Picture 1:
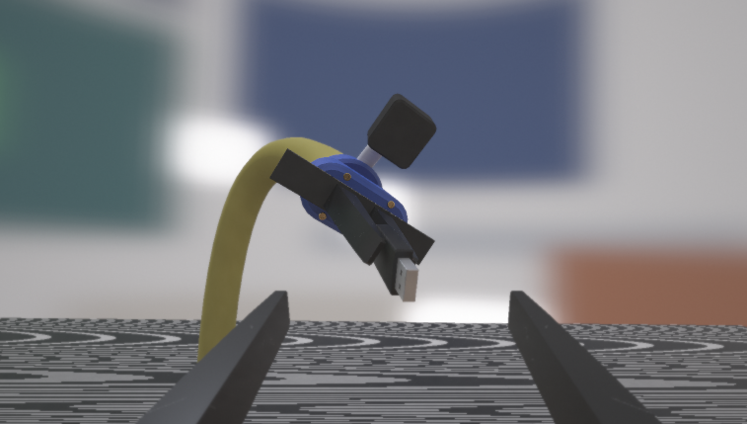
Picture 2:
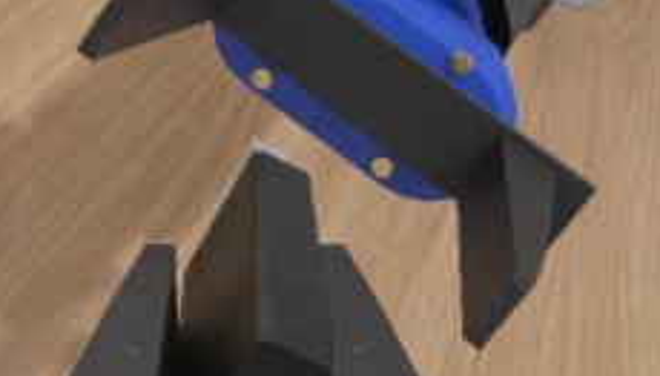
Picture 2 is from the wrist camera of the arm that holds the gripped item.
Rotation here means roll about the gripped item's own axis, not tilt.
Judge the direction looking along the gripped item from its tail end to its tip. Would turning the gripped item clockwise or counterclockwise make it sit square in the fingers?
counterclockwise
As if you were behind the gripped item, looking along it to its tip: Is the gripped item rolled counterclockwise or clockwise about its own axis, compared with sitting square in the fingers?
clockwise
